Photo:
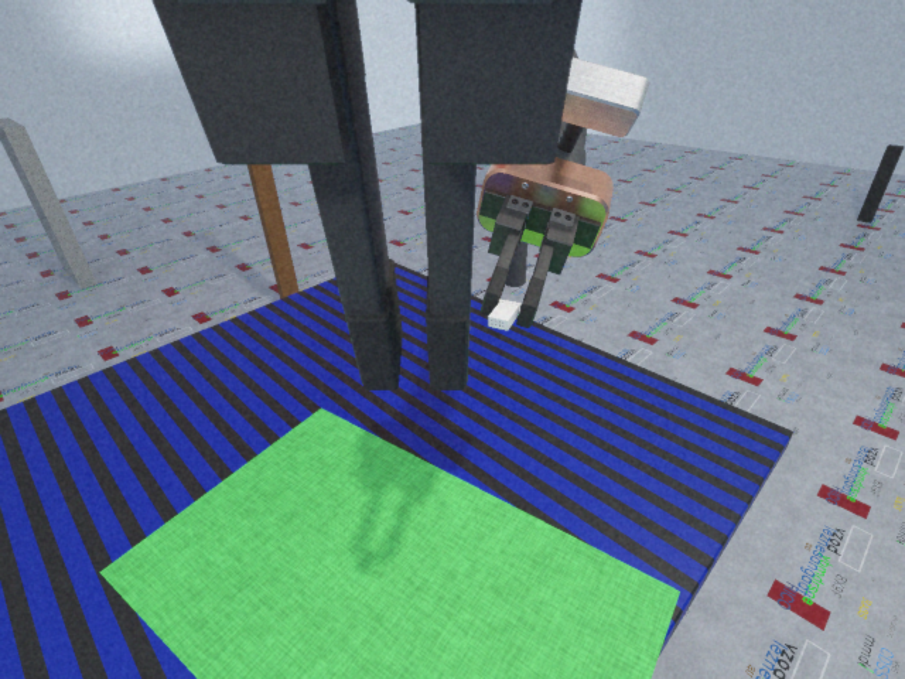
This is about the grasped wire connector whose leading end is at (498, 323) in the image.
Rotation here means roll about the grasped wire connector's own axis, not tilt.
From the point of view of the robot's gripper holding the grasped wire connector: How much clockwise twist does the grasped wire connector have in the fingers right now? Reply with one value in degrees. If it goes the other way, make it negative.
15
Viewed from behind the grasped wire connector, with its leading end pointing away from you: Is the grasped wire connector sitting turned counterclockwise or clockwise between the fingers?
Clockwise
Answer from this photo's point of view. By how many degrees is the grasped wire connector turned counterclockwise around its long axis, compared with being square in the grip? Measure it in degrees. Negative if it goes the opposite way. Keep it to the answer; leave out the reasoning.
15
